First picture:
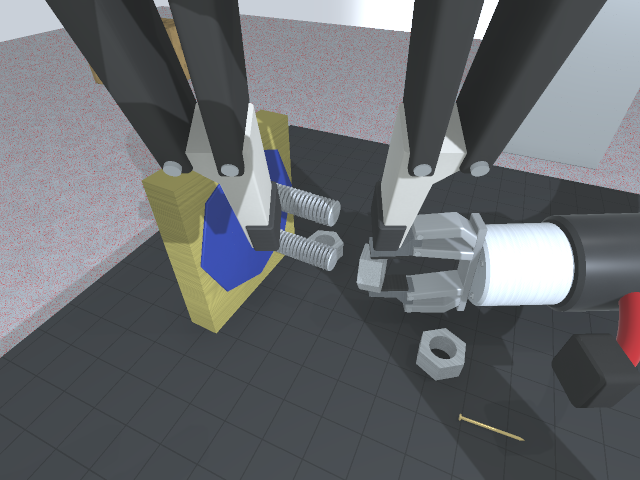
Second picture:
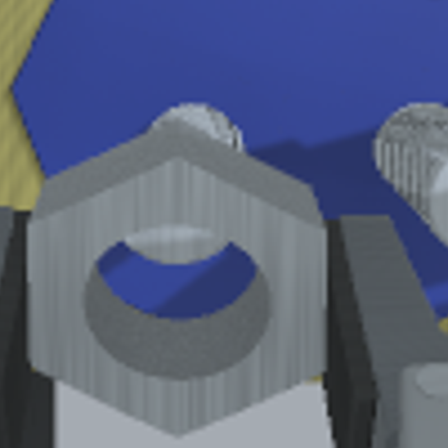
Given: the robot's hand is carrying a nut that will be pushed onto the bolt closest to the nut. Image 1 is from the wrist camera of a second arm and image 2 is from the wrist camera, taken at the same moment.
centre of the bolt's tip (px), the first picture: (333, 260)
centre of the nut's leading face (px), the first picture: (362, 266)
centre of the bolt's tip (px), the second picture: (173, 204)
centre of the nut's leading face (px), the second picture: (177, 251)
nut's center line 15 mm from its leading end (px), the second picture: (177, 298)
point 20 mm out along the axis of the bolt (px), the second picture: (164, 230)
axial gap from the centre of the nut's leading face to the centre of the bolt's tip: 23.7 mm
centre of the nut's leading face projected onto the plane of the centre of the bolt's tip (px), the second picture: (186, 217)
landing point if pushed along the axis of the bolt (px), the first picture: (334, 256)
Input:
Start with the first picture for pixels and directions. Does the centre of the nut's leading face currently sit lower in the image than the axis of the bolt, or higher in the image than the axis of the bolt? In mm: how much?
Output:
higher, 2.7 mm
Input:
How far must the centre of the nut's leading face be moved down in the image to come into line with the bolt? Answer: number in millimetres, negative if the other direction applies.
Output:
2.7
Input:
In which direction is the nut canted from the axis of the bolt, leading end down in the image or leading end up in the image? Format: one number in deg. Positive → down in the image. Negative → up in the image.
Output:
9
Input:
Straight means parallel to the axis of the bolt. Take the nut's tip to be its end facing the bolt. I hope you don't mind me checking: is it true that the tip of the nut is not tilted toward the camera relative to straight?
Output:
No
